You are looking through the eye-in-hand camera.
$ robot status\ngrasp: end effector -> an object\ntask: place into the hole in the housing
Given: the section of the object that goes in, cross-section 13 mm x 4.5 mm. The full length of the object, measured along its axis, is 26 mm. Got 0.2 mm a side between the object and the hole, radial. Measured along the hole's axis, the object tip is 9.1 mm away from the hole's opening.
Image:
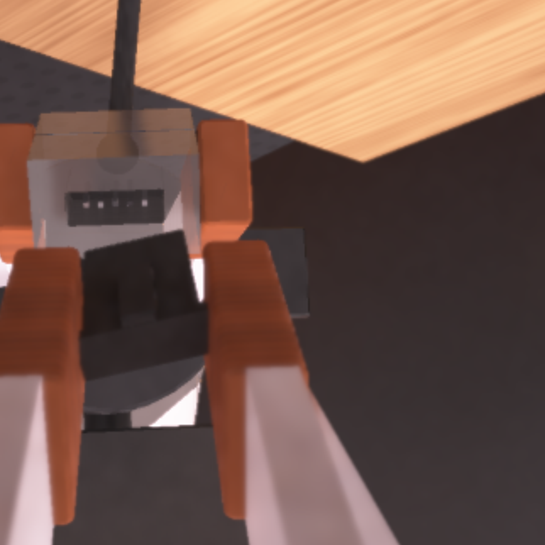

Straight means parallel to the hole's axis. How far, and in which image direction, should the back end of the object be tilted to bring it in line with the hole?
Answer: 2° to the left
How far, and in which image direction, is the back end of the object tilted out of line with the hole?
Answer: 2° to the right
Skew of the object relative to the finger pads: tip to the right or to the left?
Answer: left
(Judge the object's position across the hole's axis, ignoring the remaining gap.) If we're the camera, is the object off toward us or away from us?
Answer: away from us
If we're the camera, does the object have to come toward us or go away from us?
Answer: toward us
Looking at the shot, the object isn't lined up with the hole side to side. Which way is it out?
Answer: Right
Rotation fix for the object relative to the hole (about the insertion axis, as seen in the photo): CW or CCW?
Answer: CW
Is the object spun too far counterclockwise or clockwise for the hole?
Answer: Counterclockwise
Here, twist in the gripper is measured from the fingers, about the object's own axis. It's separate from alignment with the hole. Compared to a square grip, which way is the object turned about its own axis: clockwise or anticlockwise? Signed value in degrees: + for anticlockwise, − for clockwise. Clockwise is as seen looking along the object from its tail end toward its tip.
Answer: 11
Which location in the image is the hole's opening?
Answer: (115, 207)
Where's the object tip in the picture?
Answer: (137, 255)
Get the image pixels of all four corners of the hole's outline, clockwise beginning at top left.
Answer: (64, 192), (164, 188), (165, 223), (66, 226)
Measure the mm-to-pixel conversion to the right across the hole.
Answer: 7.5
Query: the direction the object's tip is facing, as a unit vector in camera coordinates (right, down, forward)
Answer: [-0.04, -0.35, 0.94]
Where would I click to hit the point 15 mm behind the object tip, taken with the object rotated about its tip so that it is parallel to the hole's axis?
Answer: (137, 306)
